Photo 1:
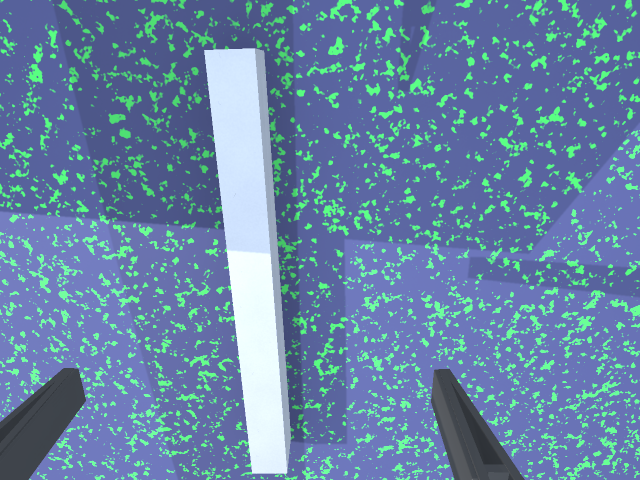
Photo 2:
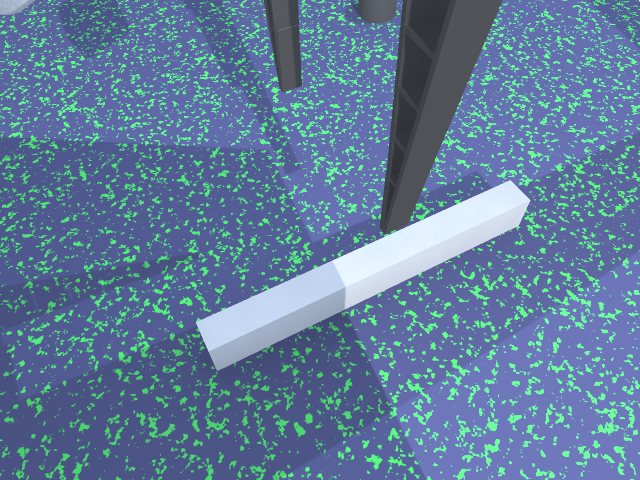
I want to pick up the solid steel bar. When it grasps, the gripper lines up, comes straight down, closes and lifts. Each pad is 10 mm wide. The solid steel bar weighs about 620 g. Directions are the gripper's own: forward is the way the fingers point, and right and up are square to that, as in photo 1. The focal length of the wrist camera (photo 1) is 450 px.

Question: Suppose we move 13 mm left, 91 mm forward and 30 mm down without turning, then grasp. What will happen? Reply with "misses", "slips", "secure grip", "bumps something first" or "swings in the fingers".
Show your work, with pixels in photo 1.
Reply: Open fingertips: [167, 309] and [357, 309]
Their height above the table: 7 mm
Way in: clear.
The fingers overlap it by 16 mm from their tips.
Width at the pads: 17 mm
Once gripped, the pads press on it head-on.
Weight: about 620 g
Center of mass: [257, 287], 14 mm horizontally from the middle of where it's gripped
The pads can hold that.
Answer: secure grip

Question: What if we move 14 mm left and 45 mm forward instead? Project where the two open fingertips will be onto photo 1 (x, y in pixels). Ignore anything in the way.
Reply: [109, 299] and [364, 299]

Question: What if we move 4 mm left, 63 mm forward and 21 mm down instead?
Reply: [163, 324] and [384, 324]

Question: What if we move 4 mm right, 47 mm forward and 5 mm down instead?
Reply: [165, 308] and [415, 308]
